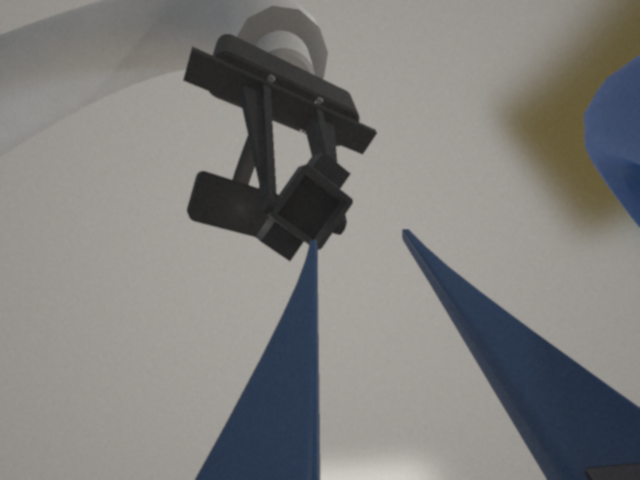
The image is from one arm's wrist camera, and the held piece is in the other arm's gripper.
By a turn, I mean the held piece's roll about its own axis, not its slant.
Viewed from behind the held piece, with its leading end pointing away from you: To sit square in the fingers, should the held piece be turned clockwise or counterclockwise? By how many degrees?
Clockwise, 19 deg
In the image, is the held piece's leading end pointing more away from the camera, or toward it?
Toward
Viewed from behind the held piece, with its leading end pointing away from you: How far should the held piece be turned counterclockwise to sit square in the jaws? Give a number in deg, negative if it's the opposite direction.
-19
